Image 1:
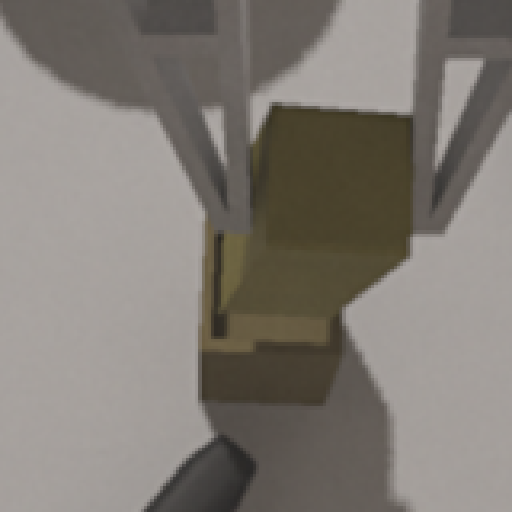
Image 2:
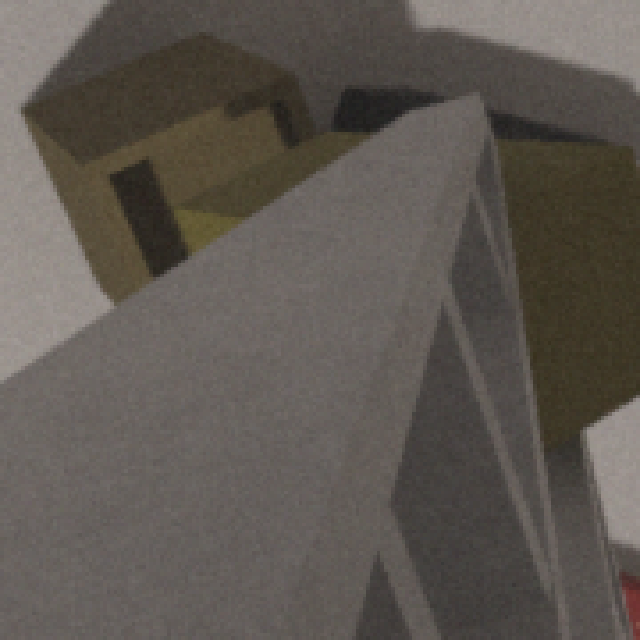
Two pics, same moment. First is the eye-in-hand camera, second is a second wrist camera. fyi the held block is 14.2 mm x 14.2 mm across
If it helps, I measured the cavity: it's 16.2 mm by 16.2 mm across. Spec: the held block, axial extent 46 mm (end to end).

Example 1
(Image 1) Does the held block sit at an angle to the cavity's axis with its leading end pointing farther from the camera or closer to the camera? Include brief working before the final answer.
Leading end at (277, 261)
30 mm back along its center line: (315, 213)
If it were straight, that would be at (291, 172)
The difference has a component of 35.3 px closer to the camera
At about 8.72 px/mm, that's 35.3 / 8.72 = 4.0 mm
Its tail end leans asin(4.0 / 30) = 8° that way, so its leading end points farther from the camera
Answer: Farther

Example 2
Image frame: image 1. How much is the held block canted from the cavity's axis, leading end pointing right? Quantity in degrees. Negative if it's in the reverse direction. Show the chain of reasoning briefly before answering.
Leading end at (277, 261)
30 mm back along its center line: (315, 213)
If it were straight, that would be at (291, 172)
The difference has a component of 29.8 px right
At about 9.34 px/mm, that's 29.8 / 9.34 = 3.2 mm
Its tail end leans asin(3.2 / 30) = 6° that way, so its leading end points left
Answer: -6
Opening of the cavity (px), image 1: (273, 283)
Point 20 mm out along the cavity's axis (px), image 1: (280, 234)
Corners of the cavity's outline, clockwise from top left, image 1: (215, 225), (333, 230), (331, 343), (210, 339)
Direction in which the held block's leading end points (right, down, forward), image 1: [-0.15, 0.13, 0.98]
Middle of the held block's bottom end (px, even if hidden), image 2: (281, 248)
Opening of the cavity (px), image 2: (232, 222)
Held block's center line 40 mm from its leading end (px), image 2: (530, 295)
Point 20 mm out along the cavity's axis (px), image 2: (302, 275)
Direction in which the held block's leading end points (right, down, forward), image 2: [-0.48, -0.09, 0.87]
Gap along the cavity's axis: 12.0 mm
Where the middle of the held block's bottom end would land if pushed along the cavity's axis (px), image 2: (240, 218)
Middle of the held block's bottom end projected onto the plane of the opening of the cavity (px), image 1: (272, 289)
